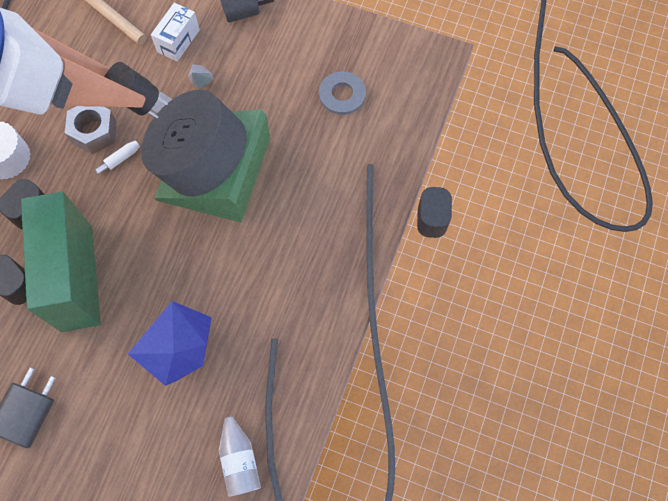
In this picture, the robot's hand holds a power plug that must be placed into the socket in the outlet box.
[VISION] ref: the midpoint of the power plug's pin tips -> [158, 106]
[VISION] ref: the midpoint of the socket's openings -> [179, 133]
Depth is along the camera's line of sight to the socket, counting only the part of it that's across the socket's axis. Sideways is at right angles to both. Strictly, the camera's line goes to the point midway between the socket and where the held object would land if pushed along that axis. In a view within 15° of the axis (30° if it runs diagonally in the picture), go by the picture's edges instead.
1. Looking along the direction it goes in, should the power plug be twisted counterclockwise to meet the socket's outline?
Yes.
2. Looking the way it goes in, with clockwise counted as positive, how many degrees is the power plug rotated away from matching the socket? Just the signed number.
+32
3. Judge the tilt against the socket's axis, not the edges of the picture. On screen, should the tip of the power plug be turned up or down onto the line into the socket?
down
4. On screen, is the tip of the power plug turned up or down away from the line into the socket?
up
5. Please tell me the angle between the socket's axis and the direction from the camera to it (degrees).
54
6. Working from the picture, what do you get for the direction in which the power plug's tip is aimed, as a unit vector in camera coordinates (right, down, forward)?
[0.51, 0.30, 0.80]
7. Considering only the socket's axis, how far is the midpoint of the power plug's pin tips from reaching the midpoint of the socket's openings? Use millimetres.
31.0 mm
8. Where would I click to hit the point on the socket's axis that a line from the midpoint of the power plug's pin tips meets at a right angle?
[153, 112]
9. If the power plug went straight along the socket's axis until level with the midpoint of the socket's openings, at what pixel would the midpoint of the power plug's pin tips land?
[183, 128]
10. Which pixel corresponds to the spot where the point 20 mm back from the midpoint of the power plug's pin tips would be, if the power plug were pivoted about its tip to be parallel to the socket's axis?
[140, 91]
